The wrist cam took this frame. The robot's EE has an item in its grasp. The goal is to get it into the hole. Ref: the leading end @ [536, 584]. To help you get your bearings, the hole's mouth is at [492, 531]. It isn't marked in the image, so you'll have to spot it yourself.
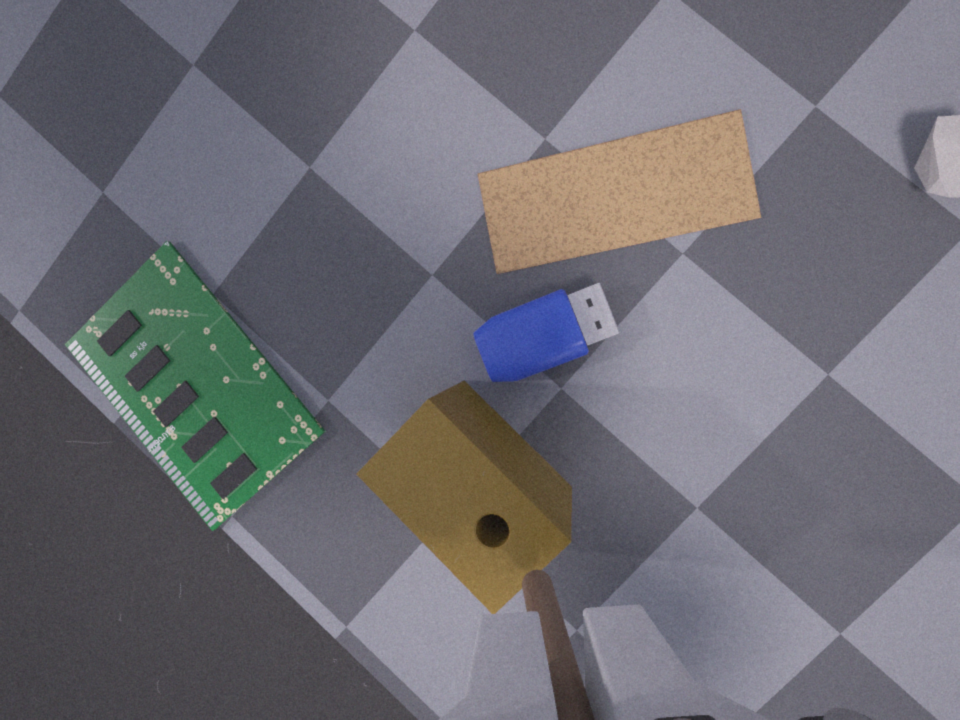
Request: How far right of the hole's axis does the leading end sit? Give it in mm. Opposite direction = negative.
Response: +11.3
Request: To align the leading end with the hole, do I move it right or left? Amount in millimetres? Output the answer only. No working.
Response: Left, 11.3 mm
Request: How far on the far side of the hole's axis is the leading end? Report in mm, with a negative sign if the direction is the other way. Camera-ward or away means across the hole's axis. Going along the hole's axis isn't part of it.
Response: +4.8
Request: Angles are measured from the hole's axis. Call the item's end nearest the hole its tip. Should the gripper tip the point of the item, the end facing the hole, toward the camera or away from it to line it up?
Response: Toward the camera
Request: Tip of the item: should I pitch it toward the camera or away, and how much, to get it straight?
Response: Toward, 3°
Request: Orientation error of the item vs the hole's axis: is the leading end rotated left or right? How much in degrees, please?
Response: Left, 9 degrees
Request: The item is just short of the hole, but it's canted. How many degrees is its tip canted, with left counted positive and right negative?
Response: +9°
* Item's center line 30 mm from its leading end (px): [559, 674]
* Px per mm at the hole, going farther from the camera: 4.6
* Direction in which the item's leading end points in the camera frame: [-0.01, -0.05, 1.00]
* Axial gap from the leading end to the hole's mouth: 7.4 mm
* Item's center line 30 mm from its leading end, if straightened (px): [524, 673]
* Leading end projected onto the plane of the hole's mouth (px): [539, 569]
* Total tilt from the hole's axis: 10 degrees
